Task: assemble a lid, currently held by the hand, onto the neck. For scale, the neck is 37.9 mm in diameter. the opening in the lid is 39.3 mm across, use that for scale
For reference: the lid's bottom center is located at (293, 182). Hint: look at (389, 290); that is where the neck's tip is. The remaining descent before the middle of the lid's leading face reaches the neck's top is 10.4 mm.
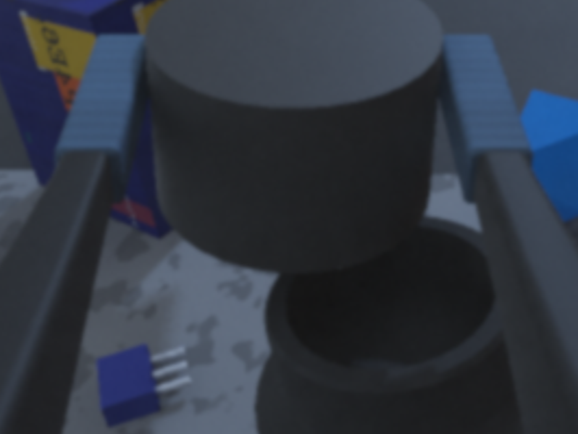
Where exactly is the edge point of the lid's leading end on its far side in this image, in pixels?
(283, 109)

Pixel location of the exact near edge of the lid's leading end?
(307, 274)

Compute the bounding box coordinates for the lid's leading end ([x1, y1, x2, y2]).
[157, 109, 429, 274]

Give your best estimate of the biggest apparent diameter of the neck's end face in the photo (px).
250

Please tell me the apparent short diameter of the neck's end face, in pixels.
165

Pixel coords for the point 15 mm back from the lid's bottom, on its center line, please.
(293, 101)

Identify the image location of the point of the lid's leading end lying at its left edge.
(157, 190)

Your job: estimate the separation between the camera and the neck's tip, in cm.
15.1 cm

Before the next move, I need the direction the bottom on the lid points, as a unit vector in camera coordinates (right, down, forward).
[0.00, 0.88, 0.48]

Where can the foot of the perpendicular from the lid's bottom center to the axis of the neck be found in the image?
(377, 233)

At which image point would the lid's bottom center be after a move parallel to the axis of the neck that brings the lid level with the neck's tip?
(306, 235)

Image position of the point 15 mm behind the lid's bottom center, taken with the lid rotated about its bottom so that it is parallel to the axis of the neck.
(274, 100)

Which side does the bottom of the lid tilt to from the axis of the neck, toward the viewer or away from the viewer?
away

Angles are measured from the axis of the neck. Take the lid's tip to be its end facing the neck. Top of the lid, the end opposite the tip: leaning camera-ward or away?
Camera-ward

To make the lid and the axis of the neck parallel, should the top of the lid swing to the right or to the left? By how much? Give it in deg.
11 degrees left

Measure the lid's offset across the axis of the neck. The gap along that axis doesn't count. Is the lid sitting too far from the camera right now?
Yes
